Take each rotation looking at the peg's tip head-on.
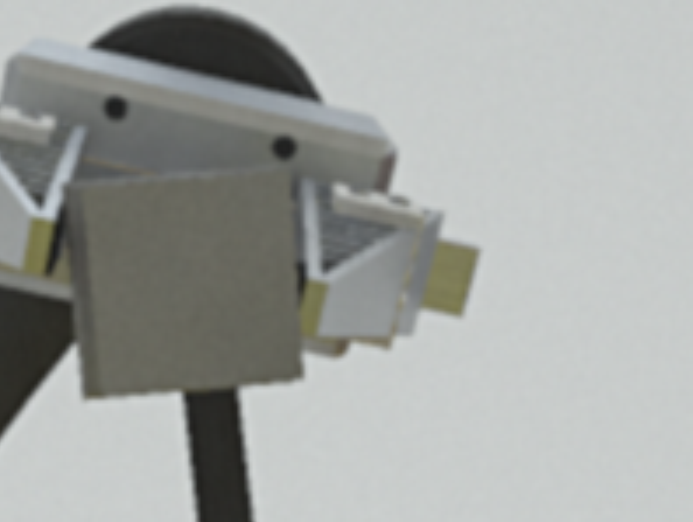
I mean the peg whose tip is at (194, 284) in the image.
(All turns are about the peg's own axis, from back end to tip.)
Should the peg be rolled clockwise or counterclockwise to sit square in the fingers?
clockwise
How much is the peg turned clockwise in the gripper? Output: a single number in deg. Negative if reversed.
-17.2
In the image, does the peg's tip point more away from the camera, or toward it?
toward
